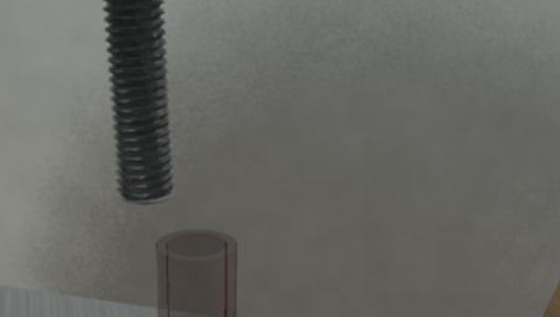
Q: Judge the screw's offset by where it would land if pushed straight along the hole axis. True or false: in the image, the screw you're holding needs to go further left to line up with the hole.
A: False

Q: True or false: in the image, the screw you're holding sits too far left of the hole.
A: True

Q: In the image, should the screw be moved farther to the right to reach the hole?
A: Yes

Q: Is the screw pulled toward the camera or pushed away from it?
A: pulled

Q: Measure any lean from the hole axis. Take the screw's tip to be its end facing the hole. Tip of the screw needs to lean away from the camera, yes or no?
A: No

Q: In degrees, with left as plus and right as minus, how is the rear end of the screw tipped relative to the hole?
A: +2°

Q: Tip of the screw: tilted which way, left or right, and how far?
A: 2° to the right

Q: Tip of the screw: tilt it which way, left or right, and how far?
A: 2° to the left
